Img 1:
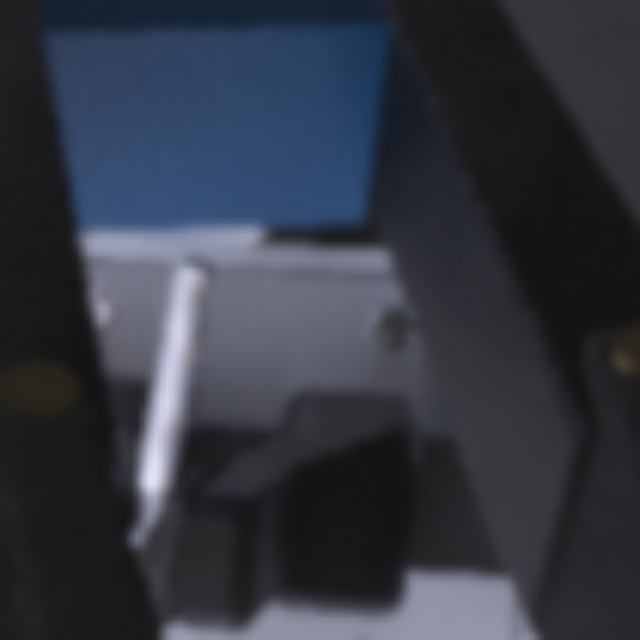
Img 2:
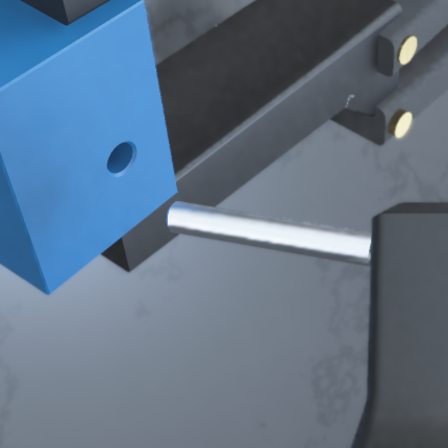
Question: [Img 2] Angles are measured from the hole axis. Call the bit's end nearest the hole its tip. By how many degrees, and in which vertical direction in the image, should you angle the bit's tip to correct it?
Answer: 19° up
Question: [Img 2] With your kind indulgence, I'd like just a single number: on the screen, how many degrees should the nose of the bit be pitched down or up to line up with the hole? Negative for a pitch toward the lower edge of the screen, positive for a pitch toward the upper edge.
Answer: +19°
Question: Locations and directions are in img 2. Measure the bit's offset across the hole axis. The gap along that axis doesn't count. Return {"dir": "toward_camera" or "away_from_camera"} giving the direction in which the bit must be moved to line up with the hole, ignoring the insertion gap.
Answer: {"dir": "away_from_camera"}
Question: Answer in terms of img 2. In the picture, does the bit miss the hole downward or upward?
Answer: It misses downward in the picture.
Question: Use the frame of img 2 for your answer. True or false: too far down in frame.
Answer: True
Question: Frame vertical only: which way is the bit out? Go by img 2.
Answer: Toward the bottom
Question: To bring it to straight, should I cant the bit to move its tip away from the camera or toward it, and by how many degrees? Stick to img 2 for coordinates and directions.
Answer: Tip away from the camera, 3°
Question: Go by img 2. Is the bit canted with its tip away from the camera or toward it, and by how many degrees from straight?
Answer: Tip toward the camera, 3°
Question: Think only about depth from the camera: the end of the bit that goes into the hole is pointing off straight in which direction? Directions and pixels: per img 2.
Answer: Toward the camera
